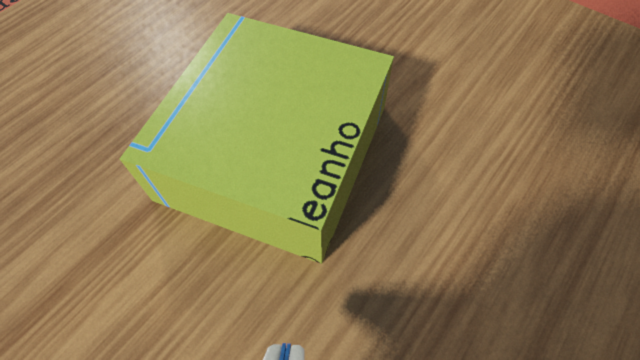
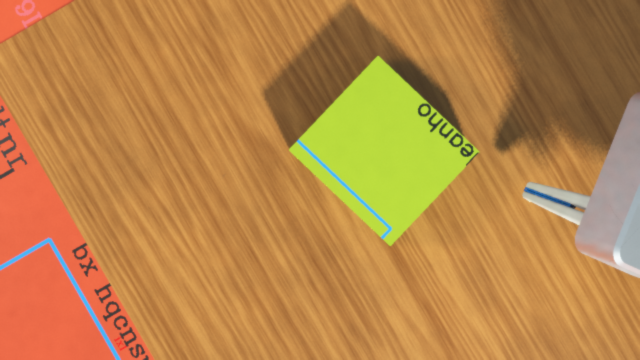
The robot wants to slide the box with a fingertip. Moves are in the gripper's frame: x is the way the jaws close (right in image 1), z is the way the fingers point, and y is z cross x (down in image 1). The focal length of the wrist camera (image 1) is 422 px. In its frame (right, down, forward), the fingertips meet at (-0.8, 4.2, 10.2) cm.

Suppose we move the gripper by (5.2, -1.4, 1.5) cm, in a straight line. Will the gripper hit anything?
No

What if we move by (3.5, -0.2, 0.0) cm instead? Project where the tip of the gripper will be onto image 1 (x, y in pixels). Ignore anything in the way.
(433, 348)
